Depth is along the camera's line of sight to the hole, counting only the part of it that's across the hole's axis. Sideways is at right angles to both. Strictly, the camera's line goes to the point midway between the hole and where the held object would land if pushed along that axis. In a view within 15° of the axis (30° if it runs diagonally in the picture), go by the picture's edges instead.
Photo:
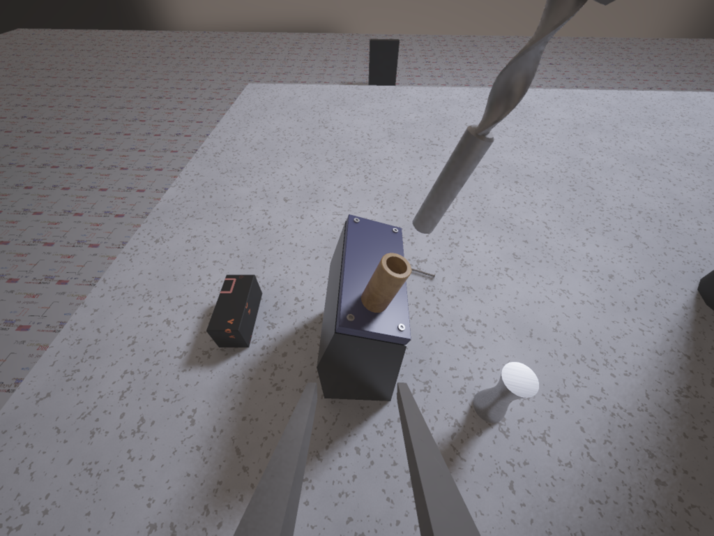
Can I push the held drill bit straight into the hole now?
Yes. It's lined up and straight, so guide it straight in.
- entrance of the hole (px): x=396, y=265
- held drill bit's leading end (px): x=421, y=227
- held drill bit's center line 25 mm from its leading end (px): x=454, y=175
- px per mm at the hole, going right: 2.2
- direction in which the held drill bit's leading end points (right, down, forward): [-0.29, 0.61, 0.74]
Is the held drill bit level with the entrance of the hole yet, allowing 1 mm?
no
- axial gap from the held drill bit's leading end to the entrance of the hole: 0.025 m
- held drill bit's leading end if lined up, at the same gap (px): x=420, y=227
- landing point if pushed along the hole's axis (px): x=397, y=265
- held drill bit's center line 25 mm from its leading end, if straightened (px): x=454, y=175
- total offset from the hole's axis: 0.001 m
